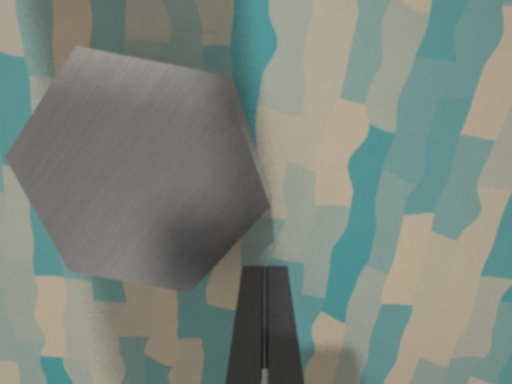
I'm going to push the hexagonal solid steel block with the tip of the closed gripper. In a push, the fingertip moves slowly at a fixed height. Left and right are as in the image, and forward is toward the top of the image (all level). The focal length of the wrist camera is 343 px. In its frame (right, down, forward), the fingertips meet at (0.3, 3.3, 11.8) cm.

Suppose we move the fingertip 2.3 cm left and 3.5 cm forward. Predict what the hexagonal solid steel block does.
It slides, and turns counterclockwise by about 15° (seen from above).

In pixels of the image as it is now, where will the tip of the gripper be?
(193, 189)

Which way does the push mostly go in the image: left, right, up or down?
up

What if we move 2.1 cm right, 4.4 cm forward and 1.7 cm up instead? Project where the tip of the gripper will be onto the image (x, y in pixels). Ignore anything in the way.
(348, 176)
